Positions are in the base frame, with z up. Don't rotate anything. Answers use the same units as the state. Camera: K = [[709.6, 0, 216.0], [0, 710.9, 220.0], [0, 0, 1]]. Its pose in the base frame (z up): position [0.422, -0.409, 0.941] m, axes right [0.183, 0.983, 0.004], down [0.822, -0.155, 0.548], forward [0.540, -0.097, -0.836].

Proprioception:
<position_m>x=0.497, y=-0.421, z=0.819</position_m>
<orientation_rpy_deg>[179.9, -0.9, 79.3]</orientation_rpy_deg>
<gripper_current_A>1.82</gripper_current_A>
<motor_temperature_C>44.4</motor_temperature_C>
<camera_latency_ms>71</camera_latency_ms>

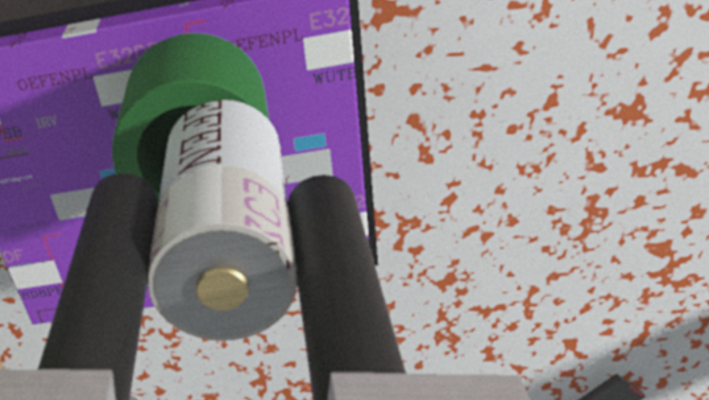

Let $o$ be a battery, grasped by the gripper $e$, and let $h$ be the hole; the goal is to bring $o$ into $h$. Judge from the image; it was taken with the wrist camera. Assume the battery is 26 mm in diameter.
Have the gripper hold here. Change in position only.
x=0.000, y=0.000, z=0.000

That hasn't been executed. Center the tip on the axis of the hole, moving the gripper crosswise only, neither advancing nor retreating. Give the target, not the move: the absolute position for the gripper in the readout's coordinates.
x=0.499, y=-0.429, z=0.819
